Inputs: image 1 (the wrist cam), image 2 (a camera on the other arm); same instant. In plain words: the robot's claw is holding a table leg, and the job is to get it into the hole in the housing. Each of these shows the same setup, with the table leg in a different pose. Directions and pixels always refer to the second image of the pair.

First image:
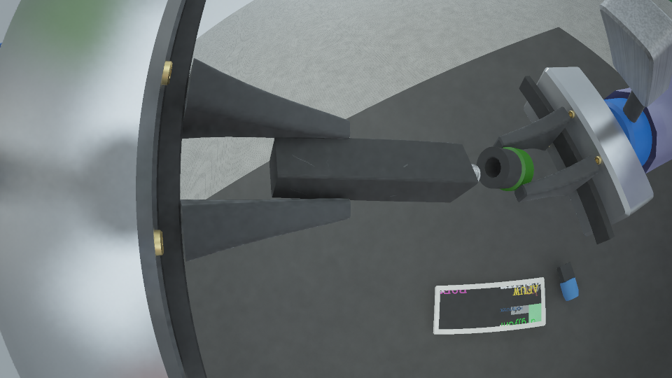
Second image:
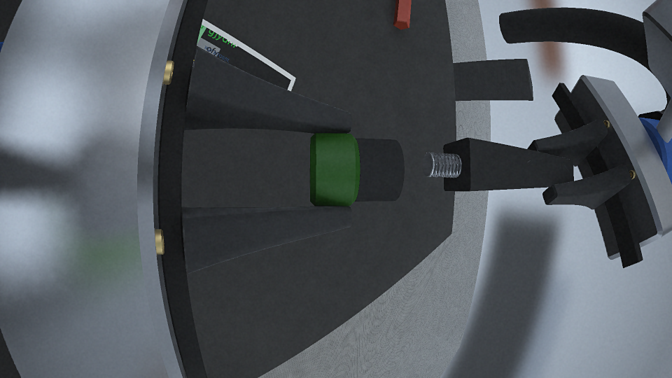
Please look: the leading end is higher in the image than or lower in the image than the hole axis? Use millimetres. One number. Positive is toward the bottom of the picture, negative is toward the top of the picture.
-2
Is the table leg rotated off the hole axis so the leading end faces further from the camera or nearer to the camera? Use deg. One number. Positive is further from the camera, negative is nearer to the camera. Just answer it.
-1
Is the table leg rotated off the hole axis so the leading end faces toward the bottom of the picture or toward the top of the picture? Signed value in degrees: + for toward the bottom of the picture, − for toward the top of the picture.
-1
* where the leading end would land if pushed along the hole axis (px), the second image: [390, 163]
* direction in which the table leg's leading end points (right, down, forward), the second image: [-0.99, -0.01, -0.14]

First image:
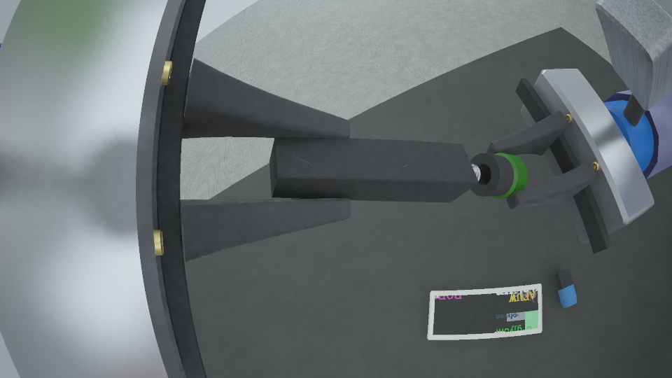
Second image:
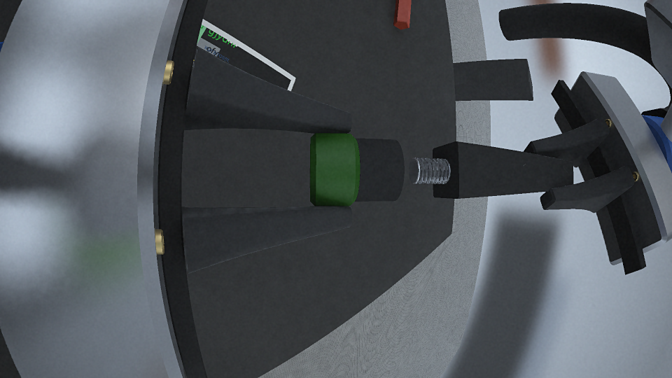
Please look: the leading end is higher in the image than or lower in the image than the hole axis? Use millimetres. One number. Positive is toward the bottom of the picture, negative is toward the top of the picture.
0
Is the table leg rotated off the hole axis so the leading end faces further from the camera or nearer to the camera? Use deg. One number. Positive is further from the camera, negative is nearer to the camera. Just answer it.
0
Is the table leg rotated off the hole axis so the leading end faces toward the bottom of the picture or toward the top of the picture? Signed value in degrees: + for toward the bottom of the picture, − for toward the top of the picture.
0
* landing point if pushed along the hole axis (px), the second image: [393, 170]
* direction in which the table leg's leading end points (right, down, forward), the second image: [-0.99, 0.00, -0.12]

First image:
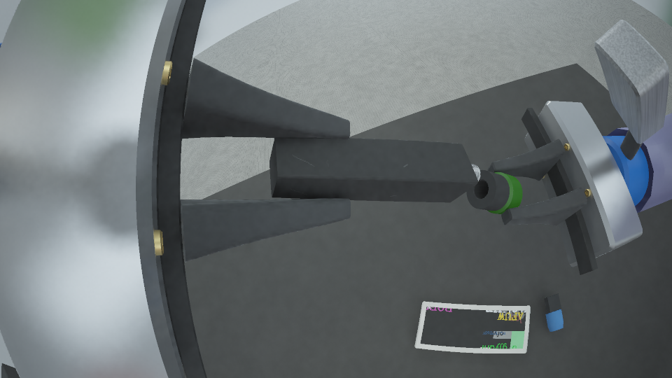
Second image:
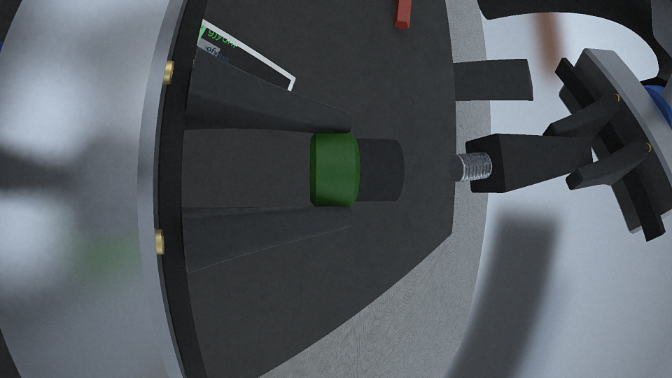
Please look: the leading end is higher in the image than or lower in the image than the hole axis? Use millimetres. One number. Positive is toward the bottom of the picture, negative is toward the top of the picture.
-1
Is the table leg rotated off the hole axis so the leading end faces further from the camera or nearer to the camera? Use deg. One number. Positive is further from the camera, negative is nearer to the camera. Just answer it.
-3
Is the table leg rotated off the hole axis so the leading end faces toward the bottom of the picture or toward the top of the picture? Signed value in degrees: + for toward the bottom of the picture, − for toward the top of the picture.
7
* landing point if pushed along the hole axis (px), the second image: [404, 167]
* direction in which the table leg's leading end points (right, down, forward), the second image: [-0.98, 0.13, -0.17]
